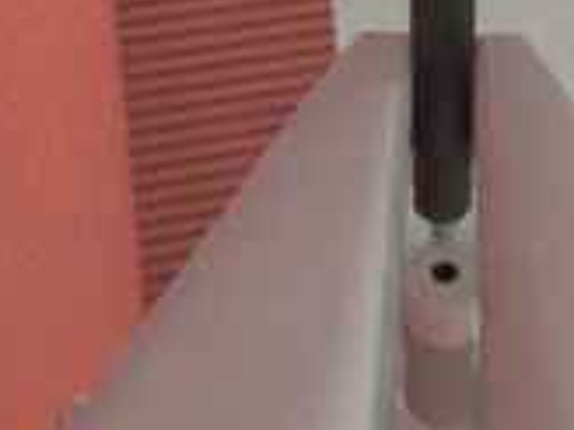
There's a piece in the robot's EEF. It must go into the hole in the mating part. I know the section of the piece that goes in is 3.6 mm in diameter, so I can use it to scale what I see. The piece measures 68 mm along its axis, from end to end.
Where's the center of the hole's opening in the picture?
(445, 272)
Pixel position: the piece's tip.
(442, 236)
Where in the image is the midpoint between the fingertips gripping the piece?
(442, 82)
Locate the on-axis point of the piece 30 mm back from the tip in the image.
(442, 59)
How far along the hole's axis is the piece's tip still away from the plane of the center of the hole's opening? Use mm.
5 mm
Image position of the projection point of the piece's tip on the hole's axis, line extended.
(445, 243)
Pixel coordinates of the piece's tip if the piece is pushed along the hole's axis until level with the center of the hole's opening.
(442, 264)
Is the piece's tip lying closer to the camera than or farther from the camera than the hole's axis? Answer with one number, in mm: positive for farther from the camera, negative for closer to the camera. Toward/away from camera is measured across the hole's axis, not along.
1
